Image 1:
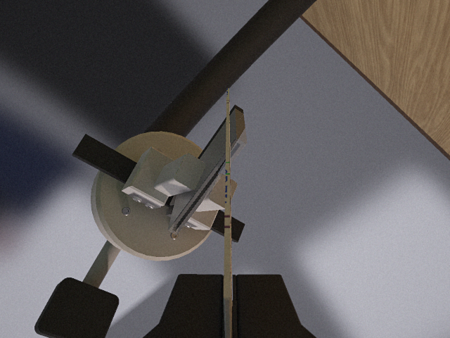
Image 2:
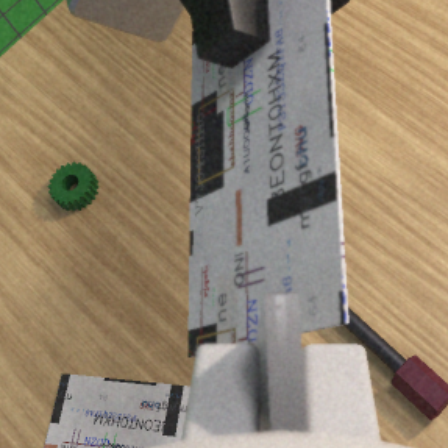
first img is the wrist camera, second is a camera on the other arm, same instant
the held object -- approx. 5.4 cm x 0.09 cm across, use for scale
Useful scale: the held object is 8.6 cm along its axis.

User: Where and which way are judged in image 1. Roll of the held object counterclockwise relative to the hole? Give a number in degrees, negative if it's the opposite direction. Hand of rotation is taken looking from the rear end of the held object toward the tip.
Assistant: 35
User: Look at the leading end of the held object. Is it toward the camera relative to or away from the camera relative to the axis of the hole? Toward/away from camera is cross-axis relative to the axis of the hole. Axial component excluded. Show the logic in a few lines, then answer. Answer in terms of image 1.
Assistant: Image 1: tip at (229,153), hole at (203,190)
Image 2: tip at (259,342), hole at (271,328)
Let g be the gap along the axis, d the offset away from image 1's camera, and s the offset to the right in image 1
s ≈ 9.5 mm
In image 1 it looks -16.1 mm out along the axis: 0.56 g + 0.83 d - 0.05 s = -16.1
In image 2 it looks -2.7 mm out along the axis: 0.98 g + 0.16 d - 0.1 s = -2.7
Solving: g = 1.4 mm, d = -19.8 mm
Answer: Toward
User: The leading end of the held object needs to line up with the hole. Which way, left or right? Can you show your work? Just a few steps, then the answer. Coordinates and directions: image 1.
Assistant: Tip at (229,153), hole at (203,190)
Gap along the axis ≈ 1.3 mm
Pushed straight in, it lands at (229,152)
Its miss has a component of 22.3 px right
Scale that way ≈ 2.36 px/mm
Offset = 22.3 / 2.36 = 9.4 mm
Answer: Left
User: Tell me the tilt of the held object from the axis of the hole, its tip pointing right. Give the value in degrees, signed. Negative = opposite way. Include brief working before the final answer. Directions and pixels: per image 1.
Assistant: Tip at (229,153)
50 mm back along its center line: (229,244)
If it were straight, that would be at (229,238)
The difference has a component of 1.0 px right
At about 3.72 px/mm, that's 1.0 / 3.72 = 0.3 mm
Its rear end leans asin(0.3 / 50) = 0° that way
Answer: 0
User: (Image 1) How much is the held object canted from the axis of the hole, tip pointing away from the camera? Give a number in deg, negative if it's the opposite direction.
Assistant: -2
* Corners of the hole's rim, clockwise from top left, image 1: (236,144), (239,146), (176,230), (173,229)
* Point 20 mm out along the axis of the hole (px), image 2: (265,224)
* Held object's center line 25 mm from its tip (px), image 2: (257,226)
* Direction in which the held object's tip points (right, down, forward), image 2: [0.03, 0.92, -0.38]
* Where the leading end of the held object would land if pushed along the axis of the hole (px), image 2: (259,349)
